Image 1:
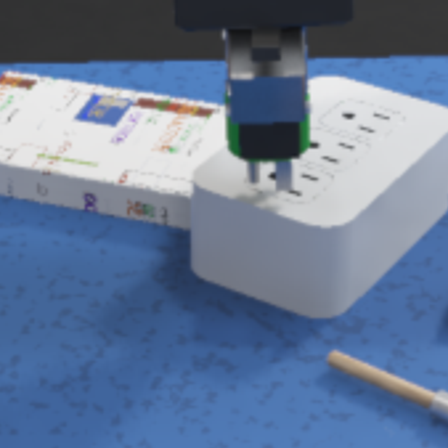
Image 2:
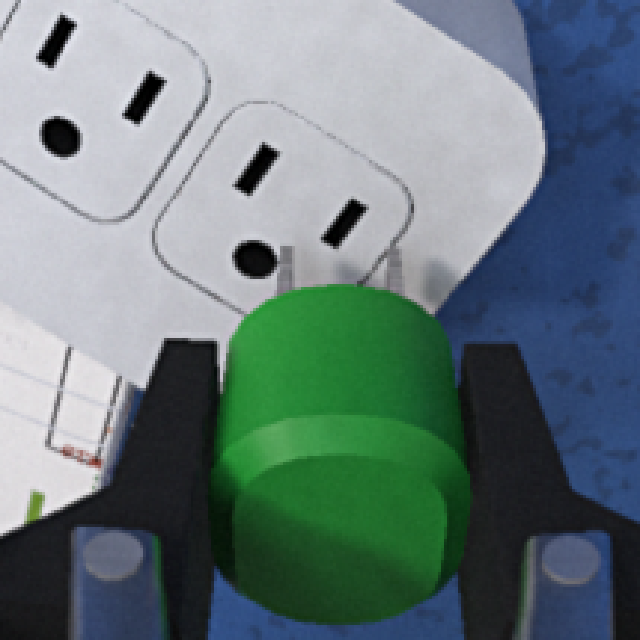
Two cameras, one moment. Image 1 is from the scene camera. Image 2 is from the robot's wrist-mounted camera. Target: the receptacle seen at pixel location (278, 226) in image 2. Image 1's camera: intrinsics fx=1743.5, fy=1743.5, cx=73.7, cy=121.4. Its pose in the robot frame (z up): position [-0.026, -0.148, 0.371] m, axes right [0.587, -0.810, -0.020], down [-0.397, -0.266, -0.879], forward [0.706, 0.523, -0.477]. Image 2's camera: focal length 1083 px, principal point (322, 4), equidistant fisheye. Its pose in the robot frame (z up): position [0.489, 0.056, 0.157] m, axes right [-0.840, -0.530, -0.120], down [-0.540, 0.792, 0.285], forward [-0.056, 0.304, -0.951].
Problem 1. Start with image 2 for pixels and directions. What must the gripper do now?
Swing the held mains plug's back end 7° left and 3° toward the camera, pivoting on its tip. Roll it 31° clockwise, as seen from its back end. Shift the held mains plug 9.4 mm left and 5.5 mm toward the camera. Then slide it straight in.
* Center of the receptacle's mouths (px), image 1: (289, 180)
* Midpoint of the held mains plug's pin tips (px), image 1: (269, 180)
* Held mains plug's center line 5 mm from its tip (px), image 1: (269, 169)
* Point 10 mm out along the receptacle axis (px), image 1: (290, 157)
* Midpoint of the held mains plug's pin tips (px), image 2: (338, 300)
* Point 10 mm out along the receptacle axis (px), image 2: (265, 267)
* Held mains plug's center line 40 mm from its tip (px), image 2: (338, 547)
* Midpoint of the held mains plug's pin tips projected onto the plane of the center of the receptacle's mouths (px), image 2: (342, 282)
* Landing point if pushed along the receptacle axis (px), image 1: (269, 191)
